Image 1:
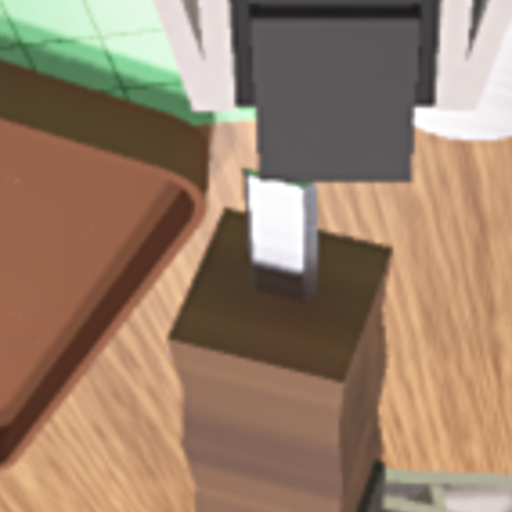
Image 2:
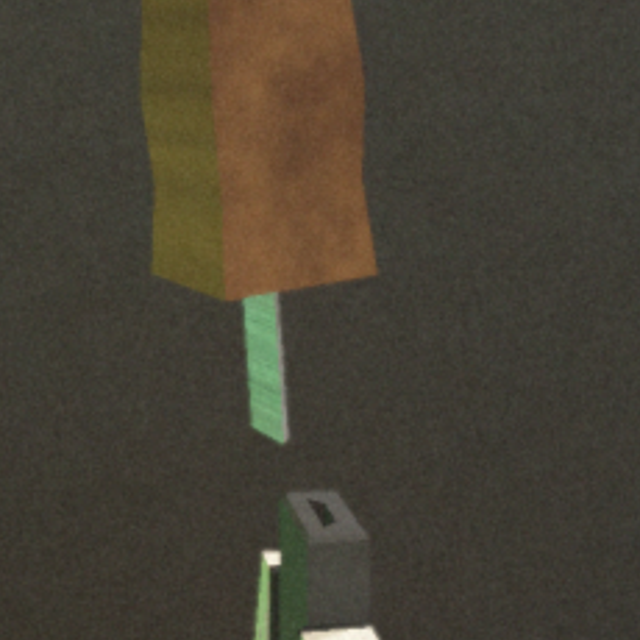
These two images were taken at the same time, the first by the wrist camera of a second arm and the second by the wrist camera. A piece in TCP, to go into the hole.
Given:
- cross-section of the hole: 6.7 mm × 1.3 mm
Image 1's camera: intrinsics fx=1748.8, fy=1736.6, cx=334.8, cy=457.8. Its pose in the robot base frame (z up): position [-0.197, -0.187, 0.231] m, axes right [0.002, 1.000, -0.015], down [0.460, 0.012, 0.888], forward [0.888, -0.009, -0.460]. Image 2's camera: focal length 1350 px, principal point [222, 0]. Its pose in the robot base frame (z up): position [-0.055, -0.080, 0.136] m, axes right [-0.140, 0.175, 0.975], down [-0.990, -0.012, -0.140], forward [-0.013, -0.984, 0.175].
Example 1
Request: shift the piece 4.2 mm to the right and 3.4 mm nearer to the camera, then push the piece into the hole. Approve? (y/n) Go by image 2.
No. Tilt the piece's tail end 4 degrees to the right, pivoting on its leading end. Turn it 17 degrees clockwise, as seen from its tail end. Then make that move, and slide it straight in.
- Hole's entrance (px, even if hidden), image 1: [335, 160]
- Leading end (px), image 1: [277, 179]
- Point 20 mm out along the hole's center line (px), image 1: [335, 343]
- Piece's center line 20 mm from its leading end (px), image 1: [283, 339]
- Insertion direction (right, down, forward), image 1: [0.00, -0.58, -0.81]
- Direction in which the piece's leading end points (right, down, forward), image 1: [0.00, -0.52, -0.85]
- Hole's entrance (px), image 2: [322, 512]
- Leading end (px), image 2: [272, 434]
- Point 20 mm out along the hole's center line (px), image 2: [322, 266]
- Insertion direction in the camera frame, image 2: [0.00, 1.00, -0.01]
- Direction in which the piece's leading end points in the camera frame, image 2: [0.07, 1.00, 0.00]
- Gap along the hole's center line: 5.2 mm
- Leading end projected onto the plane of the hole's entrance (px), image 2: [272, 496]
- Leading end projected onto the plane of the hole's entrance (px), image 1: [275, 126]
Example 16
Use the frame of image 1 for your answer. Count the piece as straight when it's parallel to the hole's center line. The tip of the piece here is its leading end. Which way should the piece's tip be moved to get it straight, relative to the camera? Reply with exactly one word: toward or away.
away
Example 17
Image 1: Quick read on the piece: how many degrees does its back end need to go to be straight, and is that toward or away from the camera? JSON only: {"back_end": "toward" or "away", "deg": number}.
{"back_end": "toward", "deg": 4}
